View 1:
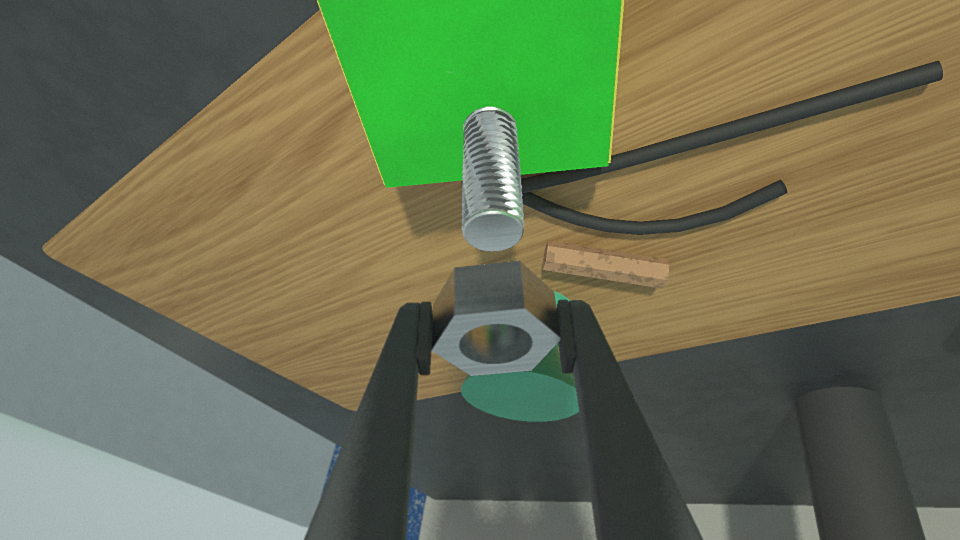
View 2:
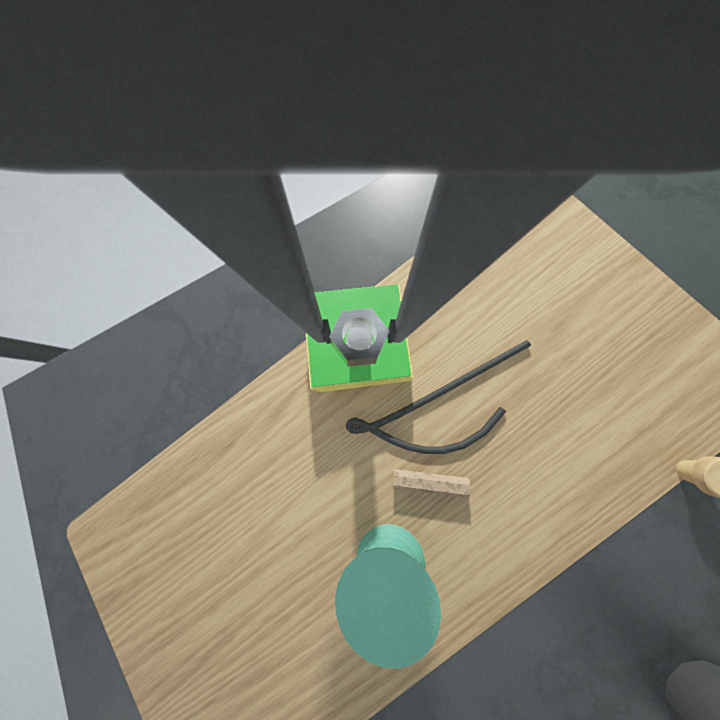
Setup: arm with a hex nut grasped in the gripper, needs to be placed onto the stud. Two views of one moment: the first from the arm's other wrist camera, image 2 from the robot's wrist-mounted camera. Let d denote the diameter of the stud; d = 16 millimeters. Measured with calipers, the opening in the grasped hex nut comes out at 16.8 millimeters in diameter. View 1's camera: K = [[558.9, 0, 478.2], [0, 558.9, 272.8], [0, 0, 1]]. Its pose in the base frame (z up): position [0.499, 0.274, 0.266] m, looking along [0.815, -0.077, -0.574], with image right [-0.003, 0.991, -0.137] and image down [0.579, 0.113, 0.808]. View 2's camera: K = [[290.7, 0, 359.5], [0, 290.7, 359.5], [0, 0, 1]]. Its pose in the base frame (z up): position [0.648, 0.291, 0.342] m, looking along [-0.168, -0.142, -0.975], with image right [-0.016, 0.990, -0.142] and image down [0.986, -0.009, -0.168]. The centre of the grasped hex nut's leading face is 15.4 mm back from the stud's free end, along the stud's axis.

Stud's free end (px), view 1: (493, 233)
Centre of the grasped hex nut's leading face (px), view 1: (493, 297)
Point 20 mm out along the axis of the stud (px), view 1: (495, 299)
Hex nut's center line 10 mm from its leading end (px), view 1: (495, 331)
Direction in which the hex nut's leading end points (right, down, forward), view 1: [-0.03, -0.77, 0.64]
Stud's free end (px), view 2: (359, 338)
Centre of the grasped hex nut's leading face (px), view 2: (358, 342)
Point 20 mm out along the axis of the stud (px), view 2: (359, 329)
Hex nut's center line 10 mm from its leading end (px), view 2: (359, 335)
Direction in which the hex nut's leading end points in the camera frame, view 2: [-0.02, 0.25, 0.97]
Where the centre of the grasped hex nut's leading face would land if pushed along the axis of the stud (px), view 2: (358, 348)
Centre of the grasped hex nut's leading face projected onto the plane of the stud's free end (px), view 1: (491, 247)

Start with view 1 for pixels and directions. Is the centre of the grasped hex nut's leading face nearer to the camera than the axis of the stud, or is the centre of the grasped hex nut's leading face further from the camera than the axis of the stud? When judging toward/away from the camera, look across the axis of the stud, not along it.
Further

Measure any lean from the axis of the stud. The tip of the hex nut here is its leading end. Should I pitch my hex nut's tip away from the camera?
No.

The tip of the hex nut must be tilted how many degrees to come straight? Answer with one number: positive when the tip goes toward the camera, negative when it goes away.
+4°

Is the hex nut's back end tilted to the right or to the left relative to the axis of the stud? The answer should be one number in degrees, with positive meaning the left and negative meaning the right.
-1

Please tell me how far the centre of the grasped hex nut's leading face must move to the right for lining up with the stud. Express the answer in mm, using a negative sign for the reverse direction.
0.5
